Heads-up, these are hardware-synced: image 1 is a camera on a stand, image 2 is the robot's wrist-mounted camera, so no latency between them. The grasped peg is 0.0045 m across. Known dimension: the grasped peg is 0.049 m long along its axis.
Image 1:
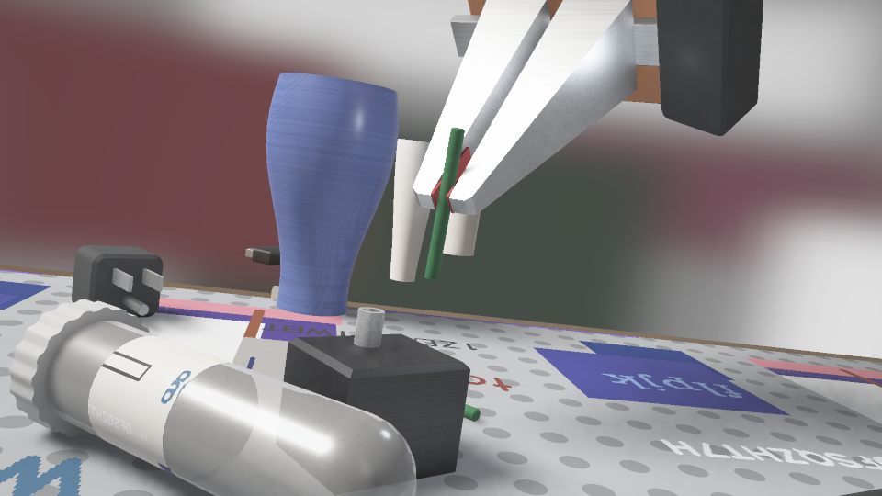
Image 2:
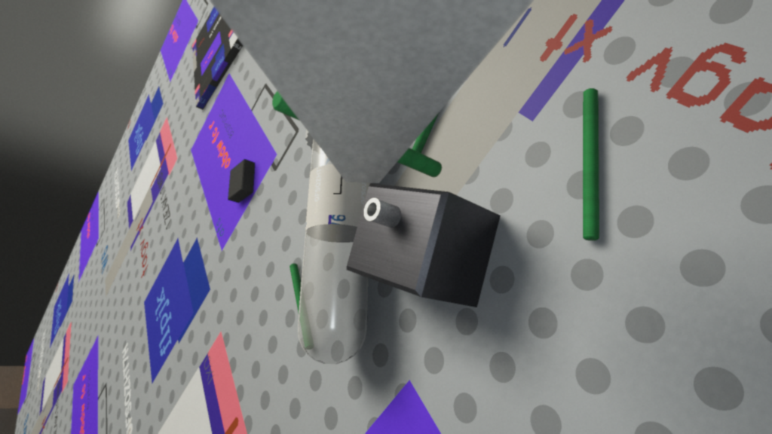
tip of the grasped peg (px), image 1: (431, 279)
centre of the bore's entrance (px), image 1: (371, 310)
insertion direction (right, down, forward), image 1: [-0.14, 0.98, 0.10]
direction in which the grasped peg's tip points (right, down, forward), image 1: [-0.18, 0.98, 0.12]
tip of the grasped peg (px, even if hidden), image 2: (436, 169)
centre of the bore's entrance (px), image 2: (371, 209)
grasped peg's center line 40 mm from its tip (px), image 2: (314, 115)
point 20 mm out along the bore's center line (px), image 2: (322, 192)
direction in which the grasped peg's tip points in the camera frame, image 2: [0.70, 0.21, 0.68]
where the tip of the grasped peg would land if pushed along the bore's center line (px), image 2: (451, 177)
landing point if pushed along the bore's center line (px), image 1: (428, 300)
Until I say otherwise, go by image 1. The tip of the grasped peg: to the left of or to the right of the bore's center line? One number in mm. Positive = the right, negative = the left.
+16.4
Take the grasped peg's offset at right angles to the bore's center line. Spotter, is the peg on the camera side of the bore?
No
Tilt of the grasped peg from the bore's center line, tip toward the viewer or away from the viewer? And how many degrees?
away, 1°
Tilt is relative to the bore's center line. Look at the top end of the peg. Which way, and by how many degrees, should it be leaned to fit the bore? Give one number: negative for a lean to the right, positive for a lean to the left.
+2°
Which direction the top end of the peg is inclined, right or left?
It is inclined to the right.
